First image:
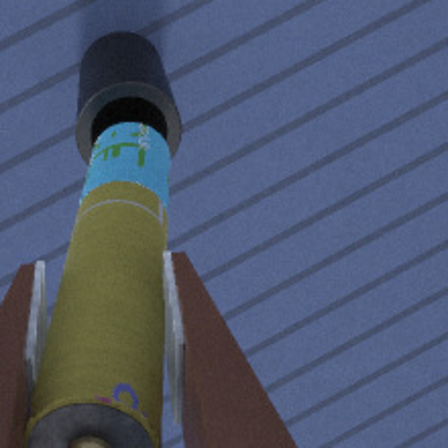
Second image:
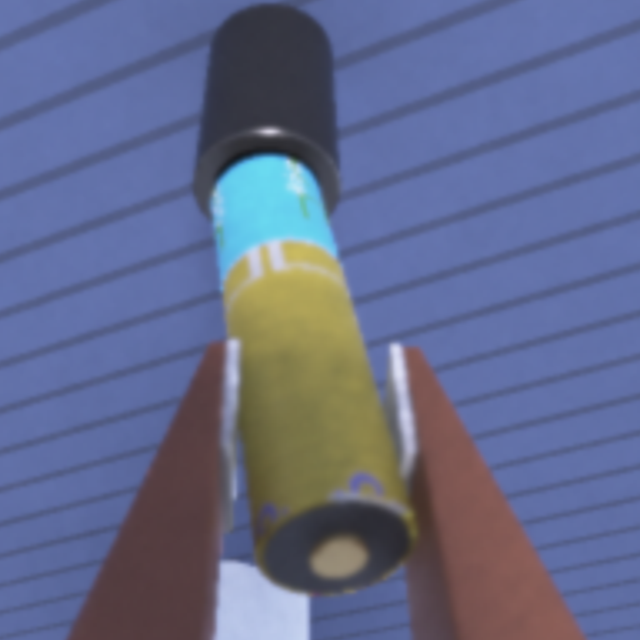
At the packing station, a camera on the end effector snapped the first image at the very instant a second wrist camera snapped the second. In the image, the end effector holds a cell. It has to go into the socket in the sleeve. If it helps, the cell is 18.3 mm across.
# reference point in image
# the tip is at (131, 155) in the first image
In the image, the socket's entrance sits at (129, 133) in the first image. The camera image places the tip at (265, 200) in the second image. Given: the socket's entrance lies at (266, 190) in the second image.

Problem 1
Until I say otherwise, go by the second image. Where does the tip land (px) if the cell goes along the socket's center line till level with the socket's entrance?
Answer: (266, 177)
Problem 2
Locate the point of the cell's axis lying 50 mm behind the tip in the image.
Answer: (314, 439)
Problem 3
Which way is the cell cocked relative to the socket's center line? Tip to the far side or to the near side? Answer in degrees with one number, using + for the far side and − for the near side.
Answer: 6
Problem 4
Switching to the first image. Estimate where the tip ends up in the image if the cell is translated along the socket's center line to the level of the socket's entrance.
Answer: (129, 143)
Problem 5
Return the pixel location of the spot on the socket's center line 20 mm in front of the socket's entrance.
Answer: (134, 176)
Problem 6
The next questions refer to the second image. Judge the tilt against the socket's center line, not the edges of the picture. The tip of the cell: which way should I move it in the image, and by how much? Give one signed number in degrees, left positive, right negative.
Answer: -8°
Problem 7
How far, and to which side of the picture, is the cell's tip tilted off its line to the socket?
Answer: 8° to the left
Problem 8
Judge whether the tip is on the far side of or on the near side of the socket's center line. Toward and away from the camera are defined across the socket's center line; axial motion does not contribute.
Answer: Near side
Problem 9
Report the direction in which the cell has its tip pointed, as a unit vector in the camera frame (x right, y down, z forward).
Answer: [-0.12, -0.52, 0.84]
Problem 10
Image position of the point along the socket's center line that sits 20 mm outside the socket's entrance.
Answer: (263, 273)
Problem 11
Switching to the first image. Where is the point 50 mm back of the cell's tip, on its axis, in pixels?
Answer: (105, 347)
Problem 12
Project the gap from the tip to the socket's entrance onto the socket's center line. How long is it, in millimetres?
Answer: 6 mm
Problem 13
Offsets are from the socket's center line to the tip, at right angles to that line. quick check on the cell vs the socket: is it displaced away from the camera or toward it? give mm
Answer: away from the camera, 3 mm
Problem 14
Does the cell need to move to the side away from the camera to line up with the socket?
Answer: No
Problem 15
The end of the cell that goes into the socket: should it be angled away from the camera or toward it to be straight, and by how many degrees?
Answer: Away from the camera, 5°
